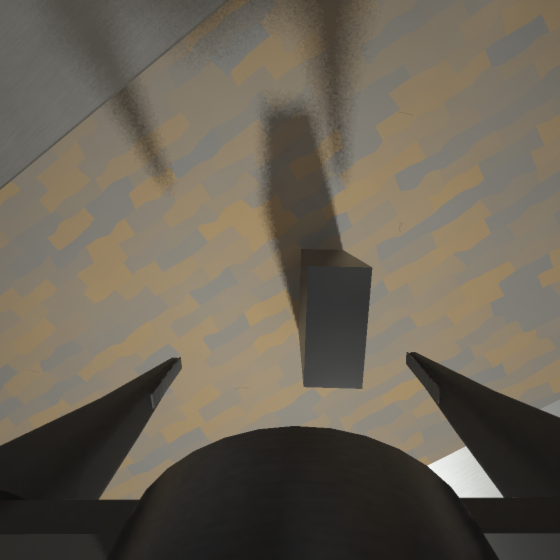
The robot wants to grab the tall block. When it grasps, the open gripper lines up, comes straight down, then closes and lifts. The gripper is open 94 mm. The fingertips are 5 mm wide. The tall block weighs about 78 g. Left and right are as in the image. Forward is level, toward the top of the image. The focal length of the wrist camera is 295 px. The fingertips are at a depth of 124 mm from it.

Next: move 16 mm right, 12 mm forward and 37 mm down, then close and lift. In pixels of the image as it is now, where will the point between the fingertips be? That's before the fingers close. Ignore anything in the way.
[322, 307]

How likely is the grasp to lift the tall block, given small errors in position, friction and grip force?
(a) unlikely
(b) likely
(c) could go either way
b
